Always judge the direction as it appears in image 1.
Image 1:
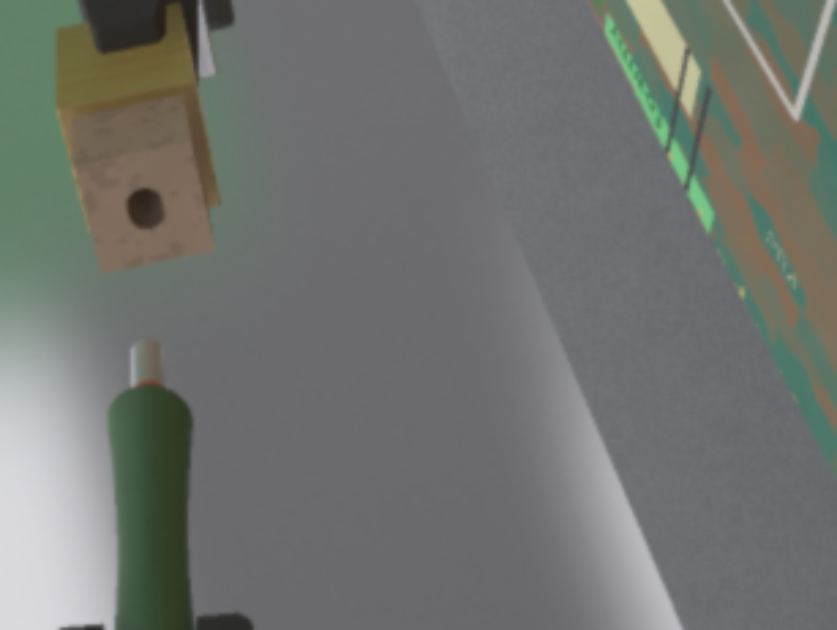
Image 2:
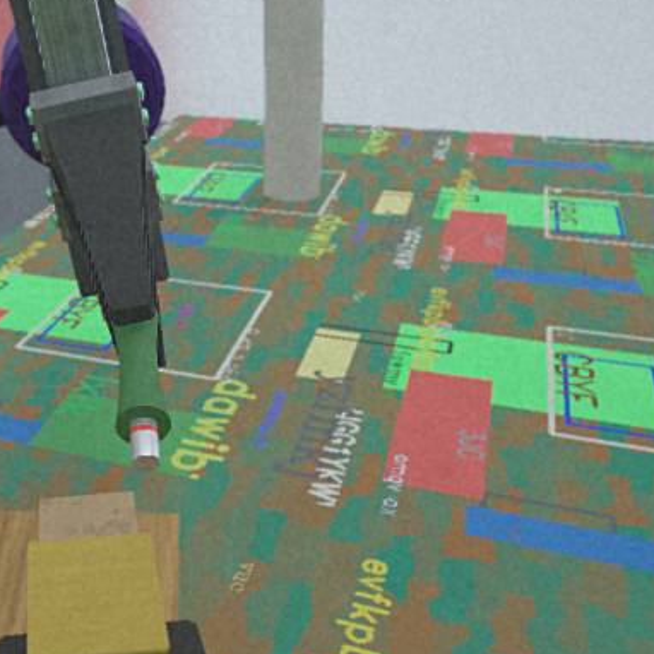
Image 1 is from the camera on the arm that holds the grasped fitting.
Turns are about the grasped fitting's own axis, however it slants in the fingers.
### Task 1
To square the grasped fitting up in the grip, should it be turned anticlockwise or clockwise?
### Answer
clockwise
